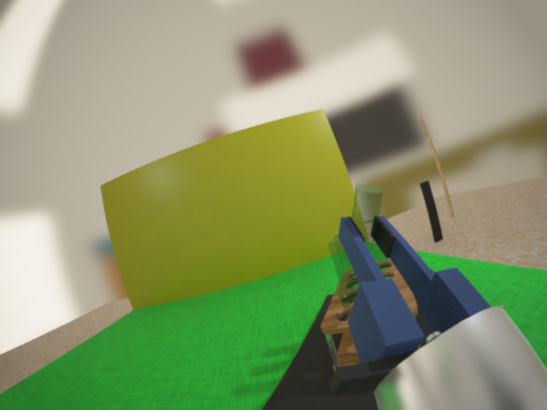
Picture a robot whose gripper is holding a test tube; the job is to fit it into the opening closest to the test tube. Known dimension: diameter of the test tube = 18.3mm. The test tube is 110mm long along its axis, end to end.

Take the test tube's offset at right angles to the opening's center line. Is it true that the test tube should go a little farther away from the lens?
No

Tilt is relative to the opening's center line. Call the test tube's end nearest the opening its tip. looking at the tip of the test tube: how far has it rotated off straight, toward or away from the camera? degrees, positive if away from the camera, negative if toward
+24°

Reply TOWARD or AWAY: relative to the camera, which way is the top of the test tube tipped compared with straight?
TOWARD

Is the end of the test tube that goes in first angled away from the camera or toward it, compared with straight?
away

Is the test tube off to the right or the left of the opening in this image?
The left

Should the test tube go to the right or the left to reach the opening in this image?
The right

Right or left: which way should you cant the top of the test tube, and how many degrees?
Left, 20 degrees

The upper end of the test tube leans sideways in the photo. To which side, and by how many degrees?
Right, 20°

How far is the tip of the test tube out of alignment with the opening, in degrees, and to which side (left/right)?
20 degrees, left
